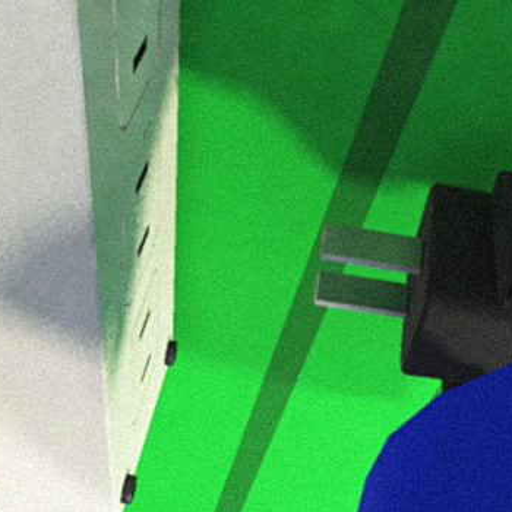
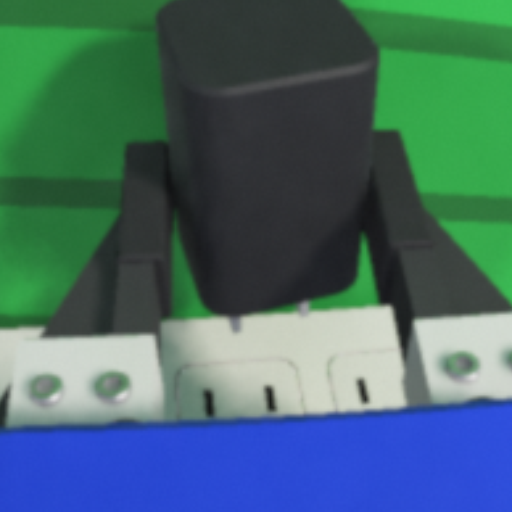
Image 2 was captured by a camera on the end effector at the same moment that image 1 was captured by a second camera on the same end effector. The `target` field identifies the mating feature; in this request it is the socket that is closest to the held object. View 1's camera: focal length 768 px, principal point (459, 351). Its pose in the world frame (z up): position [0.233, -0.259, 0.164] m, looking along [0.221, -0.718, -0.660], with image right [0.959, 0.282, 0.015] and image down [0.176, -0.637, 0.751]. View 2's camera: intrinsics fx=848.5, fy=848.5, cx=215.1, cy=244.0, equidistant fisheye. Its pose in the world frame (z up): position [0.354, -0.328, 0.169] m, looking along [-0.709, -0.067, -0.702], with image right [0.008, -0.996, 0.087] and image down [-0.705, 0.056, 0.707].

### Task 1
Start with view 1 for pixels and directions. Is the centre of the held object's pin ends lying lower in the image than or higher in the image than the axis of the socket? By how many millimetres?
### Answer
2.8 mm lower
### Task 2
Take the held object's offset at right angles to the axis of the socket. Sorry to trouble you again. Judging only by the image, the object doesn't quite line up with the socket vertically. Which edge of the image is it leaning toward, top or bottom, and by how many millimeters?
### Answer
Bottom, 2.8 mm
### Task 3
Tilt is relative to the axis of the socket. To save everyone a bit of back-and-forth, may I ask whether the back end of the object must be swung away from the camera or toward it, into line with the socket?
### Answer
Away
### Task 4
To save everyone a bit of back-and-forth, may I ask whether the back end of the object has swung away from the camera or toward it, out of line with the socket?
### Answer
Toward
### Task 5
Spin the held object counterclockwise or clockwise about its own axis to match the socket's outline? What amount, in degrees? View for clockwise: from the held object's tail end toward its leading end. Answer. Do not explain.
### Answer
10° clockwise
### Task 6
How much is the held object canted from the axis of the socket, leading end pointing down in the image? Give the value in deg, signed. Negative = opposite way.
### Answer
2
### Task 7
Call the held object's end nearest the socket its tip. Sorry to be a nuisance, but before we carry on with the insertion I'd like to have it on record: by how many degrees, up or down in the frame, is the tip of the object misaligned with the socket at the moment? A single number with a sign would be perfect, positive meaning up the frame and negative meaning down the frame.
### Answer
-2°
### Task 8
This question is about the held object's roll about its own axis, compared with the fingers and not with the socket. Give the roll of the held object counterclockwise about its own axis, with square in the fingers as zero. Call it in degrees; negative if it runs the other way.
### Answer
13
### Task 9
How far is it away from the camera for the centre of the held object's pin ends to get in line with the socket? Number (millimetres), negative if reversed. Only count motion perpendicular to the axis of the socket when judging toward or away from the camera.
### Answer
-3.0
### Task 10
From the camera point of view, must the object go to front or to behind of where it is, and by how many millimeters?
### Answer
To front, 3.0 mm
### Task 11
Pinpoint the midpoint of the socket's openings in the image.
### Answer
(143, 210)
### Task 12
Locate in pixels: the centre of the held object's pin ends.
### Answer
(318, 264)
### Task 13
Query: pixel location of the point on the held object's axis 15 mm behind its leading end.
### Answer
(408, 278)
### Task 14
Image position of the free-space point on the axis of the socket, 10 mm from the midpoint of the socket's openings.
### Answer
(210, 224)
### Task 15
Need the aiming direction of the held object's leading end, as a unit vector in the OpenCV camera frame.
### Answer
[-0.97, -0.14, -0.18]
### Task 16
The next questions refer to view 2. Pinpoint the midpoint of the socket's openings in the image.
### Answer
(239, 400)
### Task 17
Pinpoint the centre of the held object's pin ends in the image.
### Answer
(266, 313)
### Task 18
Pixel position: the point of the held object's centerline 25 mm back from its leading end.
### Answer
(265, 213)
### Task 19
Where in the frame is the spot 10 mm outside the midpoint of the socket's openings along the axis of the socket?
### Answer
(241, 372)
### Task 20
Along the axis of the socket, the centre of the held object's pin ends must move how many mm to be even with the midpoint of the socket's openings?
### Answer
27.3 mm
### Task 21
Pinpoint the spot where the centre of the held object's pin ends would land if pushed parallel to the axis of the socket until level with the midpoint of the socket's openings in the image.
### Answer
(259, 398)
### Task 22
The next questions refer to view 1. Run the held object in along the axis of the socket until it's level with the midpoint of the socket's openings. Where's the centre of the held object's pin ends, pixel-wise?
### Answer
(143, 229)
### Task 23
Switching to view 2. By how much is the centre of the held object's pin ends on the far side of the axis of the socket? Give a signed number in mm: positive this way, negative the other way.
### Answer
1.0
